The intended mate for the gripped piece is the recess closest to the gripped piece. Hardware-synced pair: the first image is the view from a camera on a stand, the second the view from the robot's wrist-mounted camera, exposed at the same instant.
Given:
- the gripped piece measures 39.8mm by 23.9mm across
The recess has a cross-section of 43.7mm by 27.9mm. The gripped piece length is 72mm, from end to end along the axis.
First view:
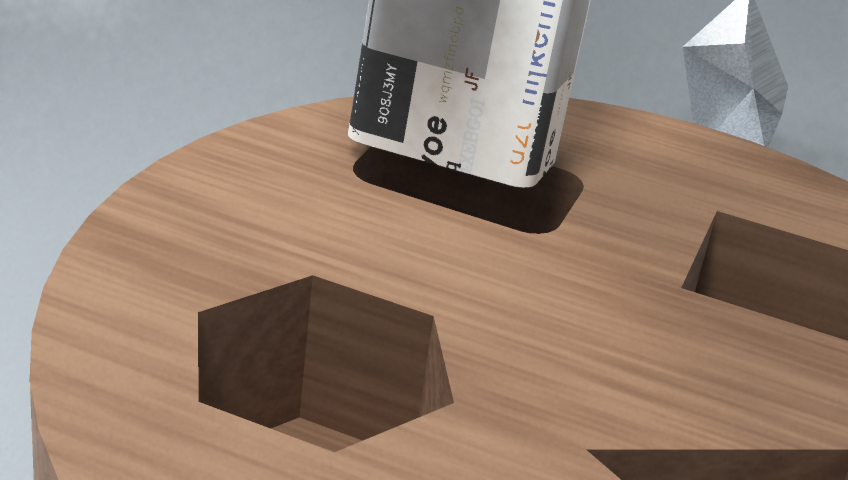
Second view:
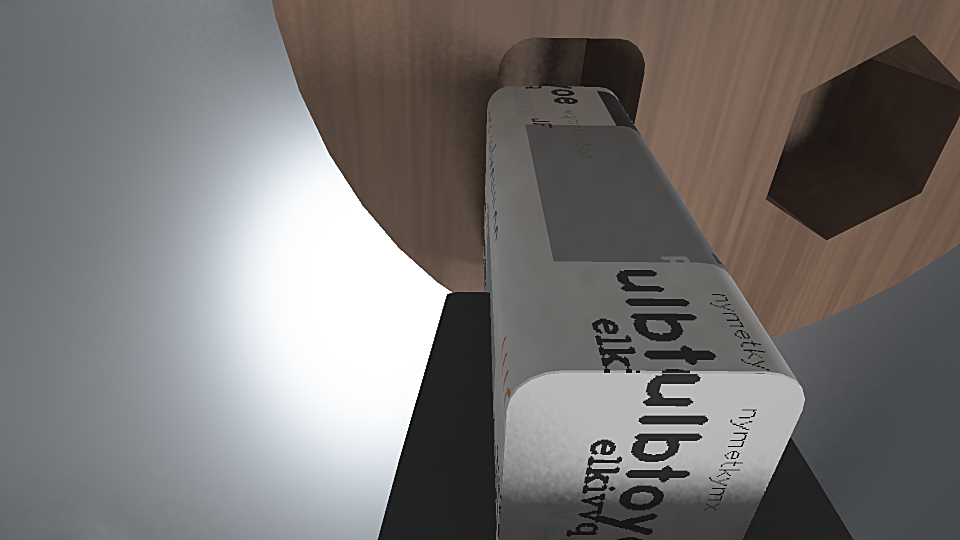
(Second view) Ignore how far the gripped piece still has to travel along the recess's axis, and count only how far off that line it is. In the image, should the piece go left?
No

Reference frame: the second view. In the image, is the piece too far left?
Yes

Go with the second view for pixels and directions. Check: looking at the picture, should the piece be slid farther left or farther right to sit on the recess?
Farther right

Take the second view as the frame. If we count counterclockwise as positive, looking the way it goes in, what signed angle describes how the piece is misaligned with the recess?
1.8°

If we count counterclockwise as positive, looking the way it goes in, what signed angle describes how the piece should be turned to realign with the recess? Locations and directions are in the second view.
-1.8°

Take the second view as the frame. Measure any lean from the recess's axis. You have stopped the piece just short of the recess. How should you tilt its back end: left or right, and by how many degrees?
Right, 9.5°

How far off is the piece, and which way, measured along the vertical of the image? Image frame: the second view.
5 mm toward the bottom
